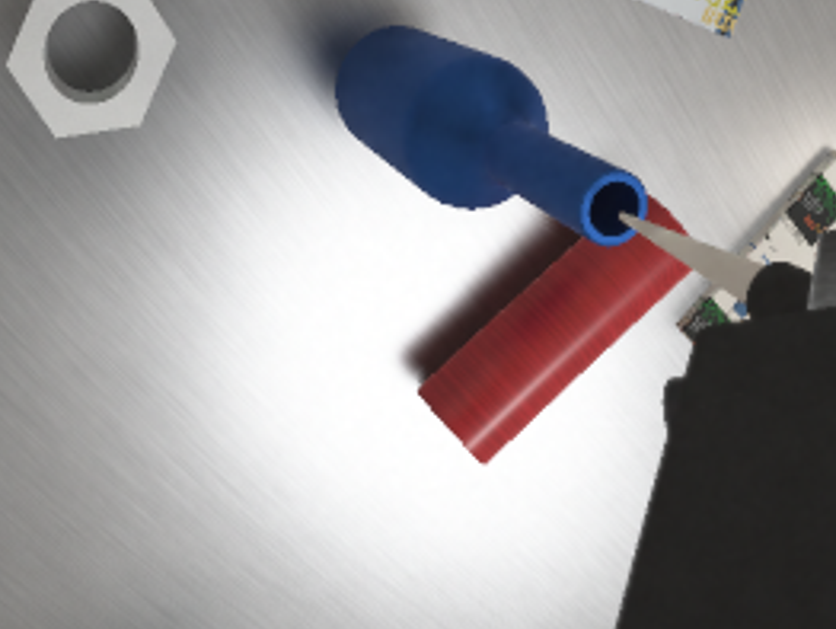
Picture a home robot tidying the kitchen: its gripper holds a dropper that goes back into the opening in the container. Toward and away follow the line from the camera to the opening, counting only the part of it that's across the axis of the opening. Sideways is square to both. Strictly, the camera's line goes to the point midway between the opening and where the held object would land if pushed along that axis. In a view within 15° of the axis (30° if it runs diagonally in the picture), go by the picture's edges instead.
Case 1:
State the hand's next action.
Tilt the dropper's back end 3° away from the camera, pivoting on its tip. Move the dropper 1 mm away from the camera. Then push it straight in.
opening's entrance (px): (614, 209)
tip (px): (622, 216)
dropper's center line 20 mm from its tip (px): (691, 252)
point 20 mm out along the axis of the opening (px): (685, 247)
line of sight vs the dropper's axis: 29°
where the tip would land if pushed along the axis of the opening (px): (607, 208)
